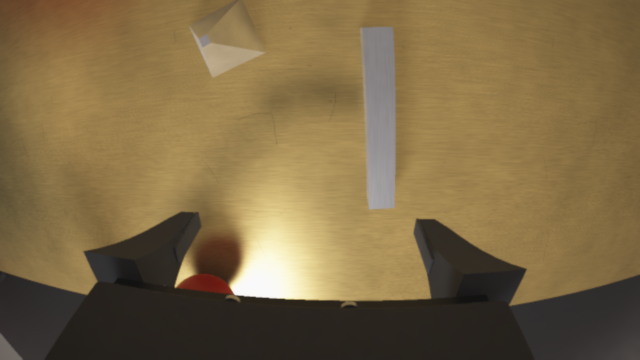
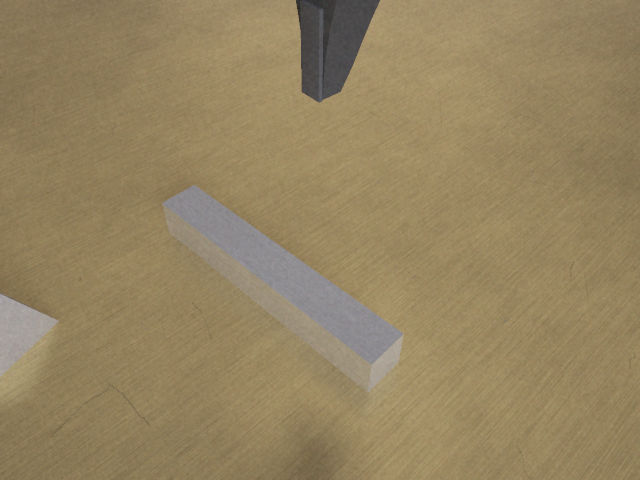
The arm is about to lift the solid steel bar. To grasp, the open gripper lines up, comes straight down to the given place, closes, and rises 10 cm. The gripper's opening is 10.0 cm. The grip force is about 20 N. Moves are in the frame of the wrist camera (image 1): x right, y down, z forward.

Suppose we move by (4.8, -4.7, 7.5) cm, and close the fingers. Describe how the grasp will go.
It's held firmly, and lifts cleanly.
